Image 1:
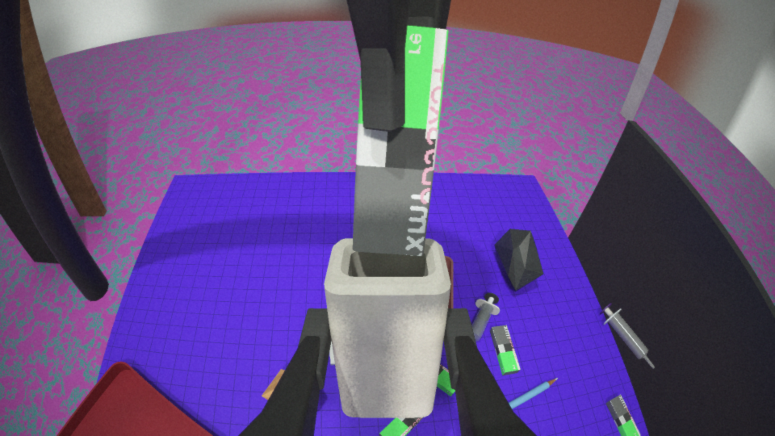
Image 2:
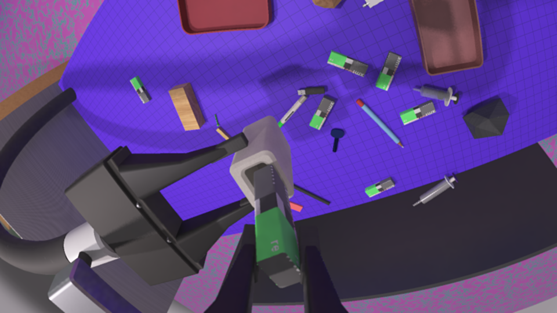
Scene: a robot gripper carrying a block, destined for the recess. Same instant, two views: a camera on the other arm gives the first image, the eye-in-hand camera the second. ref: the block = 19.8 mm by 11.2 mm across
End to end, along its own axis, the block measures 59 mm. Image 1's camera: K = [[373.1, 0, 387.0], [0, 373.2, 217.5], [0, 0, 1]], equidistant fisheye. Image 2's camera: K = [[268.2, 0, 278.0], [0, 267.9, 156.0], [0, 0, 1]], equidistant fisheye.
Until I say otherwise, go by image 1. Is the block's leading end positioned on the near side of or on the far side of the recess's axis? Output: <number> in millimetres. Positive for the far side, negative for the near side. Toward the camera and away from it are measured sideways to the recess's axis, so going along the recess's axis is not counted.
+4.8
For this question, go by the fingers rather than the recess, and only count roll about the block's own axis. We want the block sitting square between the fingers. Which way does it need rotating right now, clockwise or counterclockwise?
It needs rotating clockwise, by 27°.
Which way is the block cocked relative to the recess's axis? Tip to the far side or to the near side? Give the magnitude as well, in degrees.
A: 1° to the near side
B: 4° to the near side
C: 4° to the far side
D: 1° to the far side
B
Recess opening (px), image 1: (388, 258)
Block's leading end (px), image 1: (388, 244)
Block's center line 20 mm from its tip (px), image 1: (393, 177)
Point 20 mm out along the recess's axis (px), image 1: (388, 192)
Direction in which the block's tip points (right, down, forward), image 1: [-0.07, 0.91, 0.40]
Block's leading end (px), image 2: (270, 181)
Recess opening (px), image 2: (263, 183)
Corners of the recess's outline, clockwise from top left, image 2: (242, 172), (264, 162), (283, 194), (262, 202)
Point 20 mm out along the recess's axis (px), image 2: (260, 205)
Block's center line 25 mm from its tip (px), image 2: (274, 212)
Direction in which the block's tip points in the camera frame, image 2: [-0.09, -0.47, 0.88]
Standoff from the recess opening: 1.7 mm
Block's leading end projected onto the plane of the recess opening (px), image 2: (270, 180)
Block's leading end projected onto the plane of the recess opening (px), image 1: (388, 249)
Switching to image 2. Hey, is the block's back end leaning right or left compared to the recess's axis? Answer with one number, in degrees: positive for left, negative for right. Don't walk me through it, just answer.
-6
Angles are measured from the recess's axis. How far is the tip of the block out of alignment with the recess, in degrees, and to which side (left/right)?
6 degrees, left
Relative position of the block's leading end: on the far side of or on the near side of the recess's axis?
Near side
